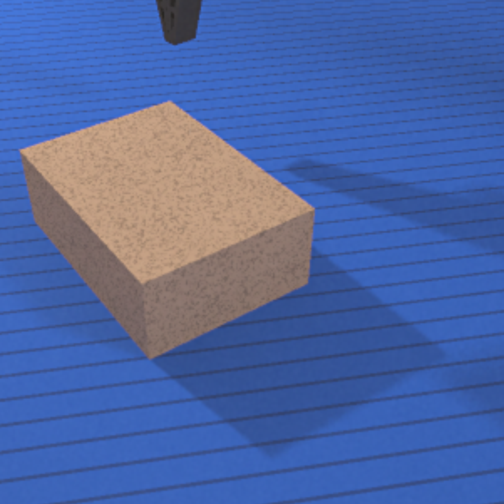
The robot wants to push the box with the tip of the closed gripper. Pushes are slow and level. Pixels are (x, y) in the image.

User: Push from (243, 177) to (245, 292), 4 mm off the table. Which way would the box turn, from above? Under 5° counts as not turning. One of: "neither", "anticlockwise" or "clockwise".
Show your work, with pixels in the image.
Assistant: In the image, it goes mostly down.
The center of mass is at (160, 215). Projected to the push's height, it's at (162, 243).
The push's line passes right of the center of mass.
Pushing down, right of the center of mass, turns it clockwise.
Answer: clockwise
